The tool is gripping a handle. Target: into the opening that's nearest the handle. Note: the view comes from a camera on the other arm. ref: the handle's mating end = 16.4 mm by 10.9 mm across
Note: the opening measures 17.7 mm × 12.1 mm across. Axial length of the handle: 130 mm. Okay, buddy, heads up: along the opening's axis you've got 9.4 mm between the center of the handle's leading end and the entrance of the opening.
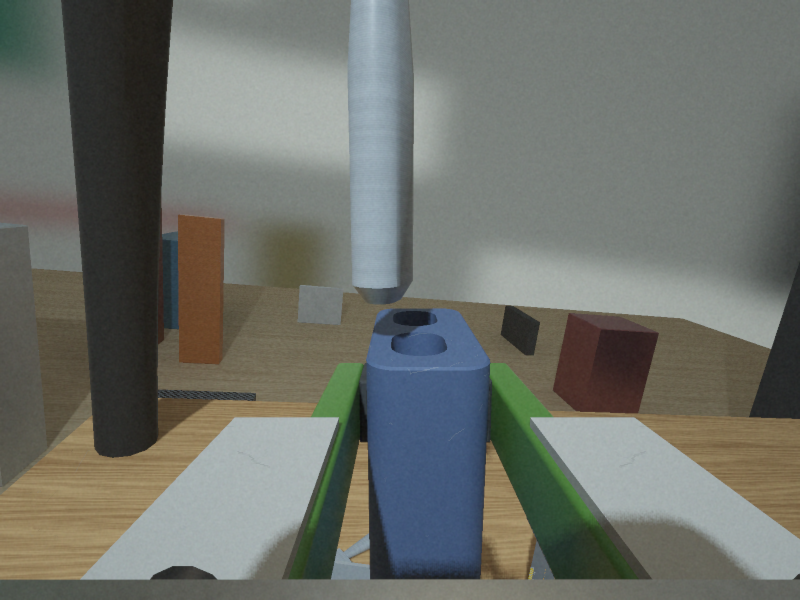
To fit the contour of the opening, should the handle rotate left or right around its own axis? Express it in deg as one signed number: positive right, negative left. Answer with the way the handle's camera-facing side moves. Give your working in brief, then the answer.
Across its leading end, its midline runs from (370, 298) to (397, 301)
Matched to the opening, that would run from (368, 300) to (398, 300)
So it's rolled about 23° left
Final answer: 23
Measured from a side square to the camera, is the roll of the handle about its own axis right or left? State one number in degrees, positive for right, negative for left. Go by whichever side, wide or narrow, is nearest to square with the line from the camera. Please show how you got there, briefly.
Across its leading end, its midline runs from (370, 298) to (397, 301)
Square to the camera, that would run from (368, 300) to (398, 299)
So it's rolled about 26° left
Final answer: -26
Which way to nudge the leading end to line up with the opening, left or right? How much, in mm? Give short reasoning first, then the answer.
Leading end at (383, 300), opening at (418, 343)
Gap along the axis ≈ 9.4 mm
Pushed straight in, it lands at (383, 340)
Its miss has a component of 34.6 px left
Scale that way ≈ 4.46 px/mm
Offset = 34.6 / 4.46 = 7.8 mm
Final answer: Right, 7.8 mm
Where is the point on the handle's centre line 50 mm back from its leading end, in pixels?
(381, 52)
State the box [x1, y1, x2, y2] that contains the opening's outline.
[391, 332, 447, 355]
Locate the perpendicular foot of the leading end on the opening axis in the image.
(418, 301)
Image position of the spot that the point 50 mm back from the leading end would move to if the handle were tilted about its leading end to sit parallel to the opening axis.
(381, 52)
